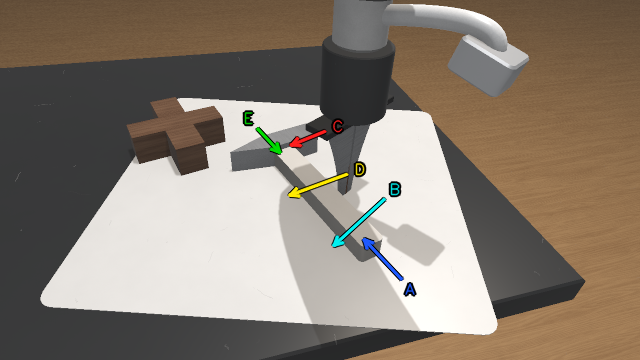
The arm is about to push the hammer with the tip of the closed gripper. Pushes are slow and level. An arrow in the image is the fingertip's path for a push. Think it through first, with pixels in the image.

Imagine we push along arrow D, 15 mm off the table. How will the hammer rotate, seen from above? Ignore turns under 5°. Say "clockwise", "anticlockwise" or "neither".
Center of mass: [284, 151]
Path: [346, 174] to [290, 195]
Looking along the push, its line passes 70 mm left of the center of mass.
Pushing on the left turns it clockwise.
Answer: clockwise
